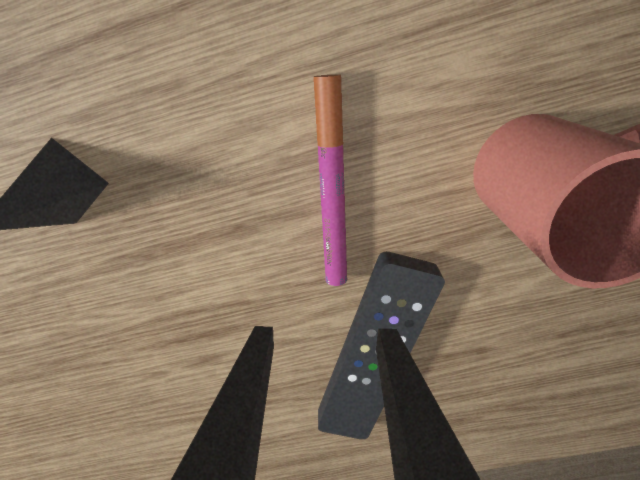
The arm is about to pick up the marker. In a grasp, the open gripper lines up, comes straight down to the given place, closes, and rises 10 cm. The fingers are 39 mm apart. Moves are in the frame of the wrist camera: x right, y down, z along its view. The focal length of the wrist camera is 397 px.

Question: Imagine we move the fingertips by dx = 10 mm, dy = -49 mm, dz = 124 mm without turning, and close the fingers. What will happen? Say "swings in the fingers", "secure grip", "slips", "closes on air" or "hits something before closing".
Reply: secure grip

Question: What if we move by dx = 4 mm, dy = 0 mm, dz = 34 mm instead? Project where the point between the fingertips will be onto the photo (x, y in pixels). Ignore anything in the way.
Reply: (332, 319)

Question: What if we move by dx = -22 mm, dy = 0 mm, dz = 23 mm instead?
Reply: (274, 324)
